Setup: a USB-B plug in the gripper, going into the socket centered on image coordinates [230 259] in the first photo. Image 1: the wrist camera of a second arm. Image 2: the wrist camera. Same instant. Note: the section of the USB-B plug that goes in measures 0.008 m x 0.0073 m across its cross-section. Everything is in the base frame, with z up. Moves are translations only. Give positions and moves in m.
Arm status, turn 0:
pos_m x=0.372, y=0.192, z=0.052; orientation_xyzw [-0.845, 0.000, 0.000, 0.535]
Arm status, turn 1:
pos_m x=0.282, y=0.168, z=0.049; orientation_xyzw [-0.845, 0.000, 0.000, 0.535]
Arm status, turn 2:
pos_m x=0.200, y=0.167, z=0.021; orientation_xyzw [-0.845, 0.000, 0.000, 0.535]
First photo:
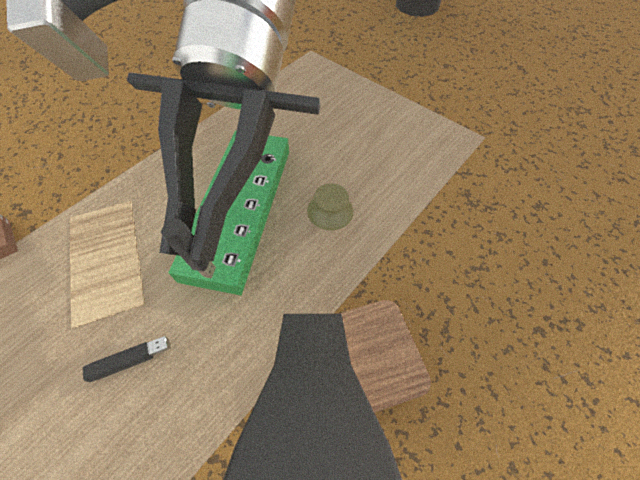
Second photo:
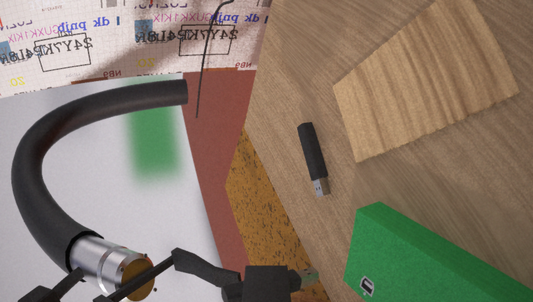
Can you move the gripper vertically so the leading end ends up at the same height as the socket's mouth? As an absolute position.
x=0.200, y=0.167, z=0.000

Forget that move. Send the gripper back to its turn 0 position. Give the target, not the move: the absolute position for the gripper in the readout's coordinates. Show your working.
Now at x=0.200, y=0.167, z=0.021
Move by x=0.172, y=0.025, z=0.031
x: 0.200 + 0.172 = 0.372
y: 0.167 + 0.025 = 0.192
z: 0.021 + 0.031 = 0.052
Answer: x=0.372, y=0.192, z=0.052
